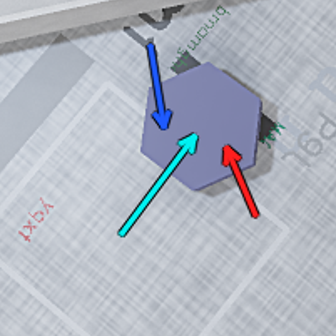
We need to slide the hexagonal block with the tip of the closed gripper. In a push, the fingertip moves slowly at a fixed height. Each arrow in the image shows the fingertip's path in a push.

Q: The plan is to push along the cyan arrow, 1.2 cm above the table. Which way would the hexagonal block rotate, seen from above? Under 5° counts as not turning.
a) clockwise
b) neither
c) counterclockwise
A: b
